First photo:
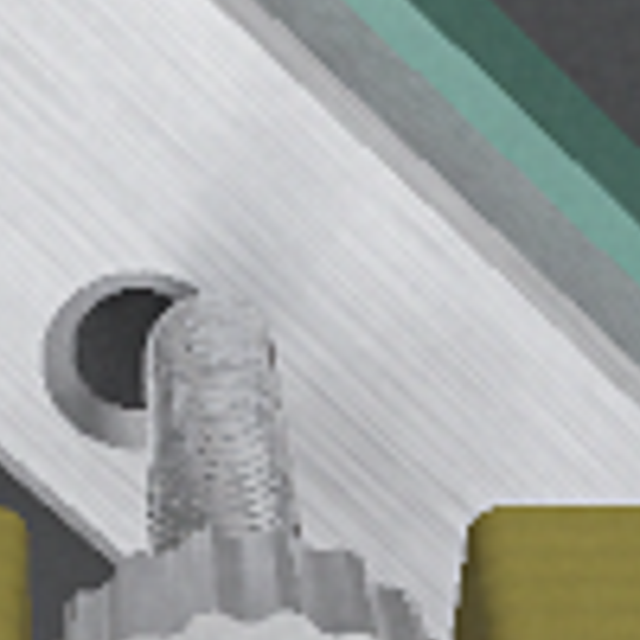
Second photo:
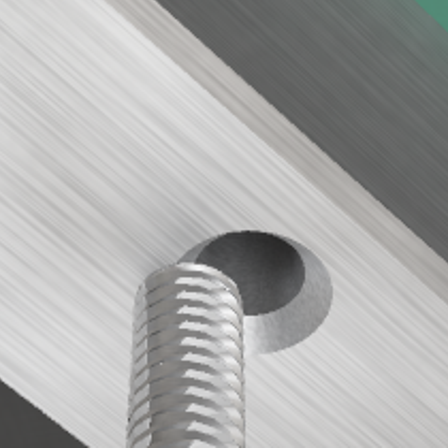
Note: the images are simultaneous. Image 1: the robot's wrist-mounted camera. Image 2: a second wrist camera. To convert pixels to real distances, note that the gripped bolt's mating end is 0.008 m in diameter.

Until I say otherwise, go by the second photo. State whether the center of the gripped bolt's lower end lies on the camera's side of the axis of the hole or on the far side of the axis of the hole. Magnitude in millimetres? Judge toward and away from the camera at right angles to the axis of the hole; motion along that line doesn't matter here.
far side, 0.5 mm
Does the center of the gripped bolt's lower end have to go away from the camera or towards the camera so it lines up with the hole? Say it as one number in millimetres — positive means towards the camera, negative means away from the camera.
+0.5
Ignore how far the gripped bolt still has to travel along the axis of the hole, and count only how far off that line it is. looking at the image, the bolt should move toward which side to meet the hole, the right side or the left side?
the right side
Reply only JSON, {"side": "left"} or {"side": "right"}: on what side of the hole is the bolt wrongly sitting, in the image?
{"side": "left"}
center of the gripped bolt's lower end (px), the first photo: (208, 351)
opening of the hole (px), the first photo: (138, 361)
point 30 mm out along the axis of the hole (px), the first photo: (137, 607)
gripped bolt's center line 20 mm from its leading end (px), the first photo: (222, 506)
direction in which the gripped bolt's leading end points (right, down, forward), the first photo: [0.00, -0.28, 0.96]
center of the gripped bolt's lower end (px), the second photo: (188, 300)
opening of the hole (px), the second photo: (249, 294)
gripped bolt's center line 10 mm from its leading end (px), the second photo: (186, 418)
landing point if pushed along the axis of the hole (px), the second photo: (188, 298)
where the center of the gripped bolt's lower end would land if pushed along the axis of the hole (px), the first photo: (208, 350)
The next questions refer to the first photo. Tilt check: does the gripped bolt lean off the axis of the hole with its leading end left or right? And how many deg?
0°
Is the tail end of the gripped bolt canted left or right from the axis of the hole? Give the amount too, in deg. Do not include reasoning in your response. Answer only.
0°
